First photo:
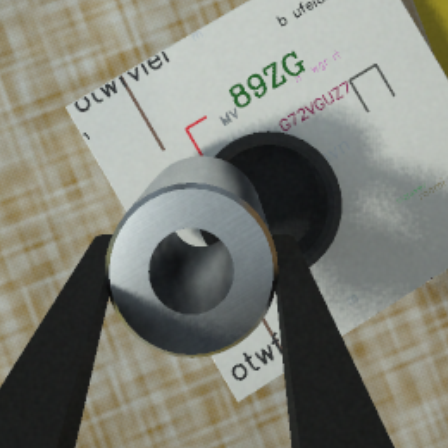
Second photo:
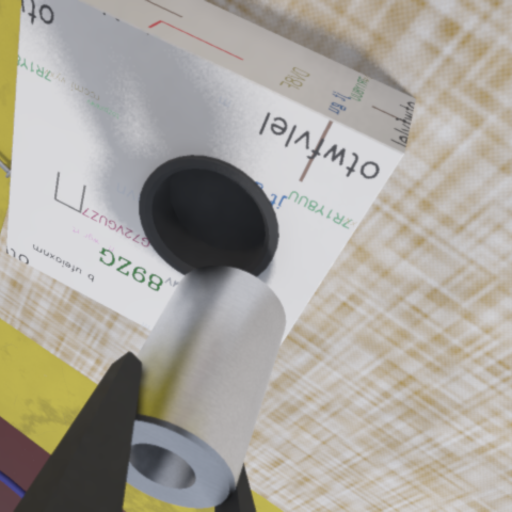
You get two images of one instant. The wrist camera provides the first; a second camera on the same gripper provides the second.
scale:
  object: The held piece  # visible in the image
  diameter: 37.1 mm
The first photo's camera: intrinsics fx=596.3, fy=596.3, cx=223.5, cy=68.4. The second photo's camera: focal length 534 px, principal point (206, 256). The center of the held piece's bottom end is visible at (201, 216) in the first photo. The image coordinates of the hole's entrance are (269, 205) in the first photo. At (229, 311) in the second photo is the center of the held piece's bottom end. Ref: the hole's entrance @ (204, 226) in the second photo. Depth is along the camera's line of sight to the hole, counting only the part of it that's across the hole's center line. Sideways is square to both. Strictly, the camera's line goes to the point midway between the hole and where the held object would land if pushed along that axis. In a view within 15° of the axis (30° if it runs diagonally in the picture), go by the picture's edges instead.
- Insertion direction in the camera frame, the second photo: [0.36, -0.55, 0.75]
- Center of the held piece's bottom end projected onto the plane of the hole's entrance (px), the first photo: (200, 206)
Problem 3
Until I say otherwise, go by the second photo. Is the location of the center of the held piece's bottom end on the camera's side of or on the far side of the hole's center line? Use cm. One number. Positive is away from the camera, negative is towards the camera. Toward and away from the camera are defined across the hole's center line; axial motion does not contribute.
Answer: 1.0
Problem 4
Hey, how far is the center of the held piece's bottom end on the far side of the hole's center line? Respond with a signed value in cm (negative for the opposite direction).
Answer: 1.0
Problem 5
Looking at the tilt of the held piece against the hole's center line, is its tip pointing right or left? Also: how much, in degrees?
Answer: Left, 3 deg
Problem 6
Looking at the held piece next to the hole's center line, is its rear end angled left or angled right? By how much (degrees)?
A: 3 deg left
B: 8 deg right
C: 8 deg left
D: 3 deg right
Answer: D
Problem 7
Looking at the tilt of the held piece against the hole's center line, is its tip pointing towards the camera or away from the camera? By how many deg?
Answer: Towards, 1 deg
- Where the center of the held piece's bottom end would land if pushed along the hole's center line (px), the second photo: (246, 278)
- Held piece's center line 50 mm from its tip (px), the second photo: (170, 444)
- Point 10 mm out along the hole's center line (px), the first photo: (273, 211)
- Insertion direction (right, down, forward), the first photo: [-0.06, 0.05, 1.00]
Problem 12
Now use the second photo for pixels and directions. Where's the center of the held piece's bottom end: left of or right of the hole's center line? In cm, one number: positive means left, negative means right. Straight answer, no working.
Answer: -2.1
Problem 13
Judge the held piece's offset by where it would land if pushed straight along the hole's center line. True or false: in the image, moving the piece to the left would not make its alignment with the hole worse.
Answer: True
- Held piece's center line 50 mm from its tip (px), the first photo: (192, 262)
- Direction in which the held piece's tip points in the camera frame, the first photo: [0.00, 0.04, 1.00]
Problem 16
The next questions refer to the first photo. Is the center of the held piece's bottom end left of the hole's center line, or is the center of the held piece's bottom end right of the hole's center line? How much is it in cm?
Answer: Left, 2.3 cm
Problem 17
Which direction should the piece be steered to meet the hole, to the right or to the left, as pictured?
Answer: It should be steered to the right.
